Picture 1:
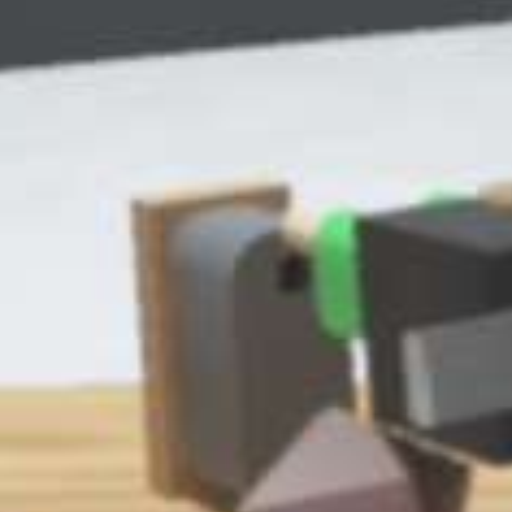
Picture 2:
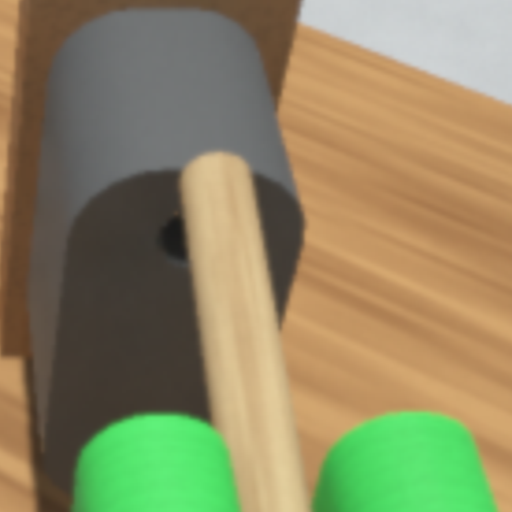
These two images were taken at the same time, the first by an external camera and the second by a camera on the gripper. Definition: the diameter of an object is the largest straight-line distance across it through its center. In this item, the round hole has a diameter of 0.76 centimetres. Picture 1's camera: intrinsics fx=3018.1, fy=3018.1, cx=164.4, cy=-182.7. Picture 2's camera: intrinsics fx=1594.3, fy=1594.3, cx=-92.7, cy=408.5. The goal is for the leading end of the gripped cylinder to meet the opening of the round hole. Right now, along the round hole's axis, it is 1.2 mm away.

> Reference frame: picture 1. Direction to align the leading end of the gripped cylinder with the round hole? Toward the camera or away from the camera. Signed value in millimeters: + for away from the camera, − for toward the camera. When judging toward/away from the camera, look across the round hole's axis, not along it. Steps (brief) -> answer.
Picture 1: tip at (296, 226), round hole at (294, 275)
Picture 2: tip at (214, 175), round hole at (195, 238)
Let g be the gap along the axis, d the offset away from picture 1's camera, and s the offset downward in picture 1
s ≈ -9.2 mm
In picture 1 it looks -2.8 mm out along the axis: 0.47 g + 0.88 d + 0.01 s = -2.8
In picture 2 it looks -6.0 mm out along the axis: 0.68 g + 0.48 d + 0.56 s = -6.0
Solving: g = 1.5 mm, d = -3.9 mm
So: 3.9
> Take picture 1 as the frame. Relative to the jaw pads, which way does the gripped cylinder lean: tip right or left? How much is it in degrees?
Hard to tell from this view: somewhere between 6° left and 31° right. A closer look or another angle would help.
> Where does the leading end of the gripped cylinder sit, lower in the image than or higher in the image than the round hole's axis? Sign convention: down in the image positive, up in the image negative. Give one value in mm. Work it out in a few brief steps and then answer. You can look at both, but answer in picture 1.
Tip at (296, 226), round hole at (294, 275)
Gap along the axis ≈ 1.2 mm
Pushed straight in, it lands at (293, 226)
Its miss has a component of 46.7 px up in the image
Scale that way ≈ 5.08 px/mm
Offset = 46.7 / 5.08 = 9.2 mm
So: -9.2
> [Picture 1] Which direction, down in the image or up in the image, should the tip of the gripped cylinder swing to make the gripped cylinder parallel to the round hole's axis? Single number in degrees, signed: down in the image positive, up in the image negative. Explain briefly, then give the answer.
Tip at (296, 226)
10 mm back along its center line: (317, 235)
If it were straight, that would be at (319, 234)
The difference has a component of 1.8 px down in the image
At about 5.17 px/mm, that's 1.8 / 5.17 = 0.3 mm
Its back end leans asin(0.3 / 10) = 2° that way, so its tip points up in the image
So: 2
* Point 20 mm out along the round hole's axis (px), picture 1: (341, 291)
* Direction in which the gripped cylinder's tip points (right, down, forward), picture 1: [-0.38, -0.04, 0.93]
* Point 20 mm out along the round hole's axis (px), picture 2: (221, 368)
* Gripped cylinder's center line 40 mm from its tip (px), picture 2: (260, 470)
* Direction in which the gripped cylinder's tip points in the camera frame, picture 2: [0.02, -0.75, 0.66]
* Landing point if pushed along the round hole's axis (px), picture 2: (212, 167)
